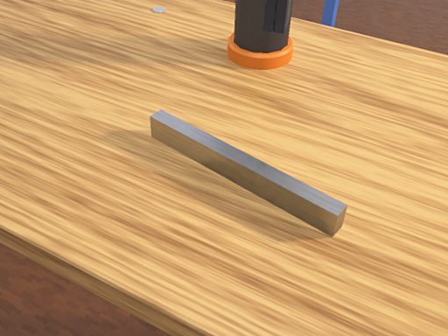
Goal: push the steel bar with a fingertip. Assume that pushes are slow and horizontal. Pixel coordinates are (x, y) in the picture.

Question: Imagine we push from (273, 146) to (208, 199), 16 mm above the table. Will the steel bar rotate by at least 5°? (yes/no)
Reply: yes
